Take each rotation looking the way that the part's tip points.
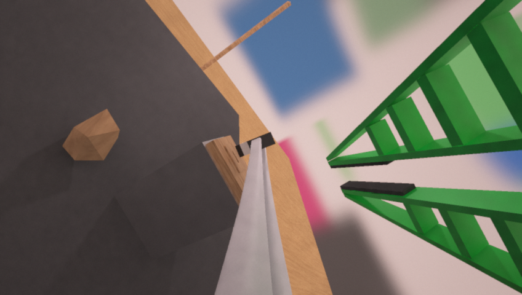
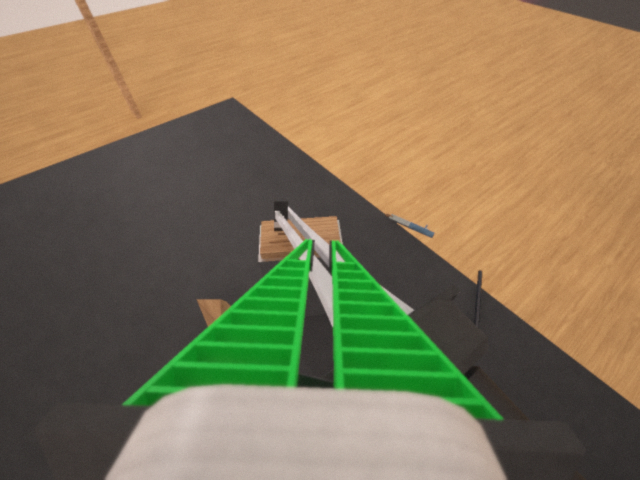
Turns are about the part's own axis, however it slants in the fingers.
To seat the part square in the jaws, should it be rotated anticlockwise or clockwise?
anticlockwise
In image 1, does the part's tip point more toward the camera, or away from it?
away
